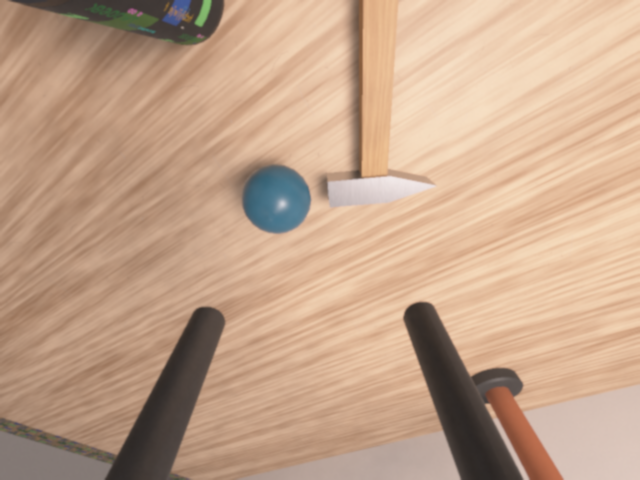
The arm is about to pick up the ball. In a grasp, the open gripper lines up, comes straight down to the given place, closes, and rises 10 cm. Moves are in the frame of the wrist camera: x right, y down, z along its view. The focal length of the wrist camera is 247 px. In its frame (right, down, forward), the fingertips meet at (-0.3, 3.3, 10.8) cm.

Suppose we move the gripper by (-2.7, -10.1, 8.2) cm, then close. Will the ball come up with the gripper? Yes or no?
No
